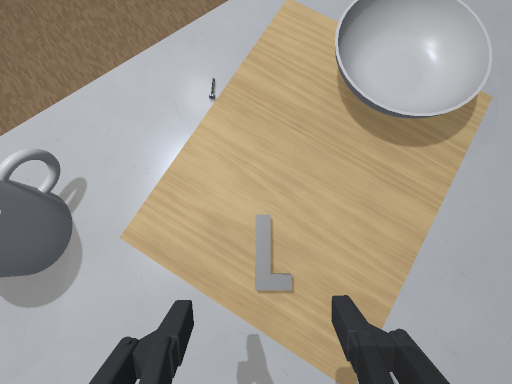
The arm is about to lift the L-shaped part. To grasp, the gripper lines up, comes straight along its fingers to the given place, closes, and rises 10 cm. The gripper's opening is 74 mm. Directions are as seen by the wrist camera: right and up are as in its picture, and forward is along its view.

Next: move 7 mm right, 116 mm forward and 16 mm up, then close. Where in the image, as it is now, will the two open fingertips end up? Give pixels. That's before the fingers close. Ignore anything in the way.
(227, 243) and (306, 241)

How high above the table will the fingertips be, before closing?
20 mm

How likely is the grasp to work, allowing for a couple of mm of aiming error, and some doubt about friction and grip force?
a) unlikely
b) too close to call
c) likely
a

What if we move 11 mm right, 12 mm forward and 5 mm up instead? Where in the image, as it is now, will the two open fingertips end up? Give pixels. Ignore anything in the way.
(216, 294) and (344, 290)

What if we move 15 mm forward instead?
(198, 302) and (324, 298)
